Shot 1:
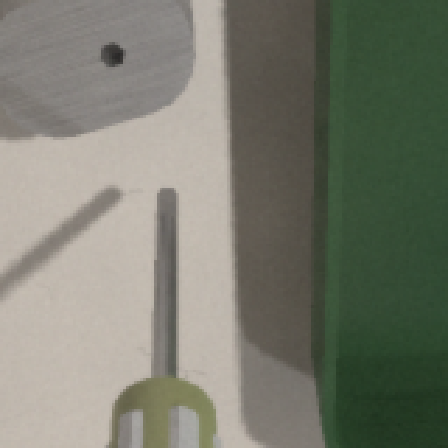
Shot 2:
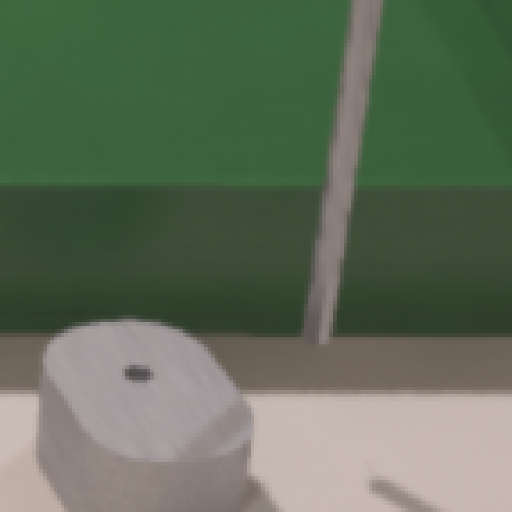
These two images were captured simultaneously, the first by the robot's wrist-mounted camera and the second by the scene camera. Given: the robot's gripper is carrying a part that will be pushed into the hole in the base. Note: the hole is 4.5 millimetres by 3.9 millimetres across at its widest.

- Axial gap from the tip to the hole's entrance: 1.2 mm
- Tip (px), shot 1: (167, 194)
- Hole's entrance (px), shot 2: (138, 373)
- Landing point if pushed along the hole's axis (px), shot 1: (167, 191)
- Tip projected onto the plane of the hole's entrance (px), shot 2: (314, 346)
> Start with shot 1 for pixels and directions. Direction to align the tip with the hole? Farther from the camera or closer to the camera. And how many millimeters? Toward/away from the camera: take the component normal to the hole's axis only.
Closer, 25.3 mm
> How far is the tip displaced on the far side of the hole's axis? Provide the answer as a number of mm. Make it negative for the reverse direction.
25.3
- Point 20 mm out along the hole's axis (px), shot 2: (152, 249)
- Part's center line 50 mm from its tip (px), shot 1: (164, 361)
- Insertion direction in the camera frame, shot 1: [-0.02, -0.71, 0.71]
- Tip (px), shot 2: (315, 339)
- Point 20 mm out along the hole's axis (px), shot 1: (108, 111)
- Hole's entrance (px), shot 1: (112, 55)
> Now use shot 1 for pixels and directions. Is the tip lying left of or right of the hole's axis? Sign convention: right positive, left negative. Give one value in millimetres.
10.3
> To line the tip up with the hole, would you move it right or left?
Left
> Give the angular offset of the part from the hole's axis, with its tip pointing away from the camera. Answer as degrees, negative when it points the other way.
1
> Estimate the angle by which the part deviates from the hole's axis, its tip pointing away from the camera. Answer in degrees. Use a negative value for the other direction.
1
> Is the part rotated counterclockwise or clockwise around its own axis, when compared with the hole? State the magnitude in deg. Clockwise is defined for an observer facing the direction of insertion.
Unclear from this view: probably between 24 deg clockwise and 5 deg counterclockwise. A closer look or another angle would help.
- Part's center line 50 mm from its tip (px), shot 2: (364, 17)
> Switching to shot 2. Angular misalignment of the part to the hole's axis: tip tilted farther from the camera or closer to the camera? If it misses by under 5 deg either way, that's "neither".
neither
